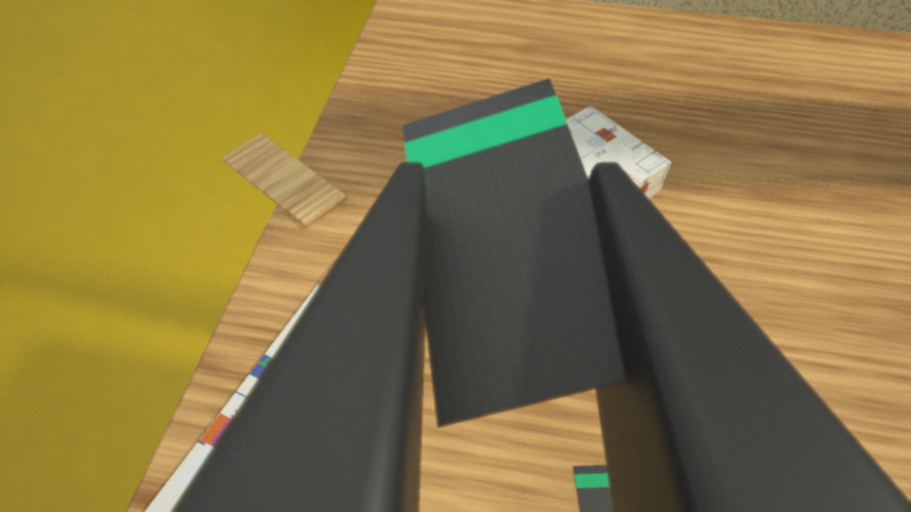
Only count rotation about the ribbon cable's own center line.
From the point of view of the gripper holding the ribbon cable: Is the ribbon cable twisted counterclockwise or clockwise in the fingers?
Counterclockwise
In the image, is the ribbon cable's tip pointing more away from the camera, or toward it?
Away
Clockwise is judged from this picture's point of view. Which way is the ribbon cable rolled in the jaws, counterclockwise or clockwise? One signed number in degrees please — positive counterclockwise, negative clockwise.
16
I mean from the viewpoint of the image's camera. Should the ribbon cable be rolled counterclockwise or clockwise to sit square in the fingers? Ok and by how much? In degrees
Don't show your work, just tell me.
16° clockwise
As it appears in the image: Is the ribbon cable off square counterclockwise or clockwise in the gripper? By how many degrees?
16° counterclockwise
